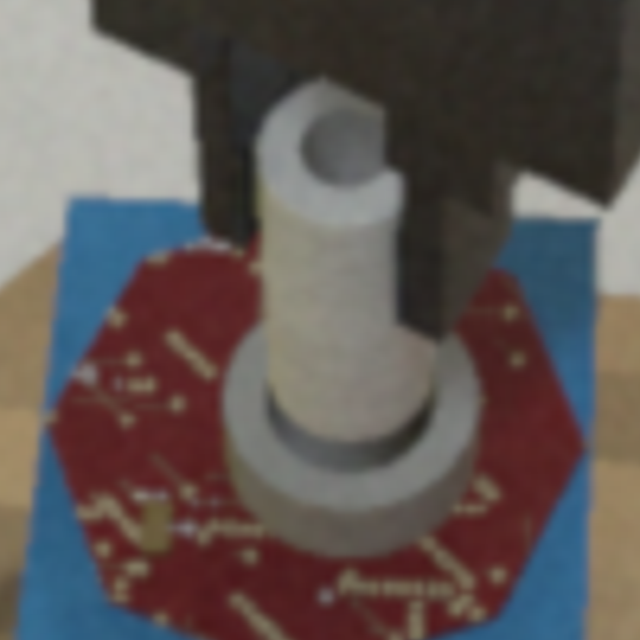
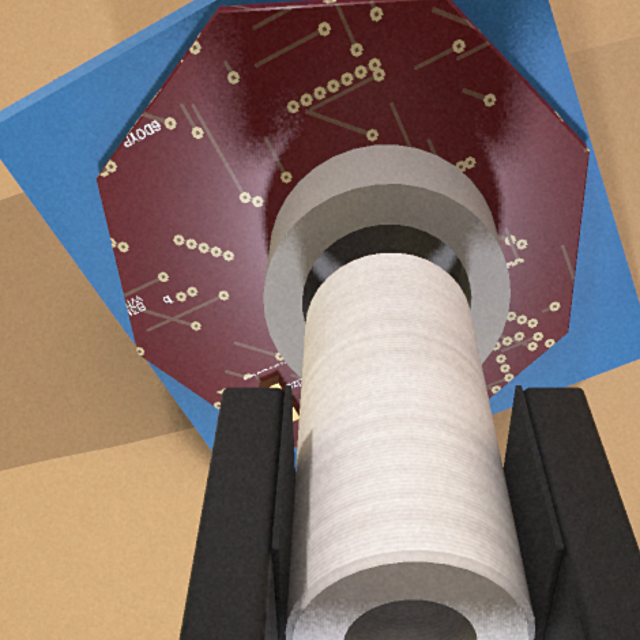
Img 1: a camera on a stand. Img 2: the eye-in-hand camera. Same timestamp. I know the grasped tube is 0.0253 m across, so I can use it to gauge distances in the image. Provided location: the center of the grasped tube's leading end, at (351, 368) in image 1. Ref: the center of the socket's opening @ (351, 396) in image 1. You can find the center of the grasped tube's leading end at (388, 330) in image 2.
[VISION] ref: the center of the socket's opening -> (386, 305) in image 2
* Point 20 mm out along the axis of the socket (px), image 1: (350, 331)

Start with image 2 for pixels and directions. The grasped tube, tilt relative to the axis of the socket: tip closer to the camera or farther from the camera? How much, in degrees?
0°
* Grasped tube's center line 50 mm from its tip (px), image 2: (404, 559)

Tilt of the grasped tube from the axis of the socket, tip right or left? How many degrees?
0°

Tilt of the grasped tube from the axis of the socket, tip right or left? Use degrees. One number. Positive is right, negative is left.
0
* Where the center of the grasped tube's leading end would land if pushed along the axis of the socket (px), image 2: (386, 303)
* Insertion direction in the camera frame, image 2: [0.00, -0.66, 0.75]
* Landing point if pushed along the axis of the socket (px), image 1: (351, 395)
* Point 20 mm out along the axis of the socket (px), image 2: (391, 373)
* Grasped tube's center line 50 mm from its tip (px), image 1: (347, 195)
